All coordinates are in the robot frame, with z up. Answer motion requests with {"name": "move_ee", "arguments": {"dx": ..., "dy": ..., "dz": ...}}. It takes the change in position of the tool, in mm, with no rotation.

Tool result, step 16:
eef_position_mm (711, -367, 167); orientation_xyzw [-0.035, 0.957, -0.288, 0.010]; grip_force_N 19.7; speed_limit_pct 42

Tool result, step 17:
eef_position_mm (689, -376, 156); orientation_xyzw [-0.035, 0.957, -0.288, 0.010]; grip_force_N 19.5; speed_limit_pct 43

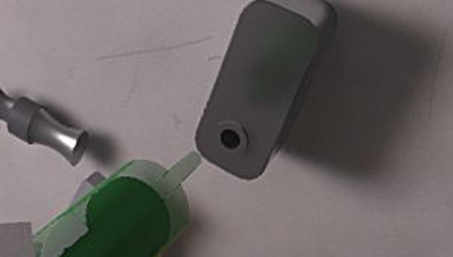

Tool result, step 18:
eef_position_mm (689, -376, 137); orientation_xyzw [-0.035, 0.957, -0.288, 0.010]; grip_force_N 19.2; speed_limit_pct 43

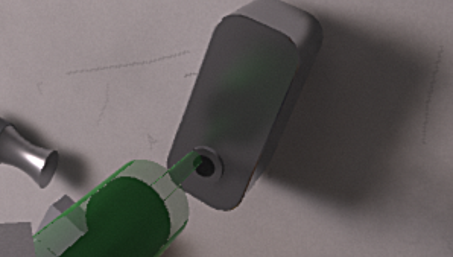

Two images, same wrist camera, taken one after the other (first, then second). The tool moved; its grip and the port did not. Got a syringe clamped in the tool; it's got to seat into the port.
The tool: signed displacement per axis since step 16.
(-22, -9, -30)
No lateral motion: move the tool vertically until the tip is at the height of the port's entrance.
{"name": "move_ee", "arguments": {"dx": 0, "dy": 0, "dz": -2}}
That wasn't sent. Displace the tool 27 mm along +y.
{"name": "move_ee", "arguments": {"dx": 0, "dy": 27, "dz": 0}}
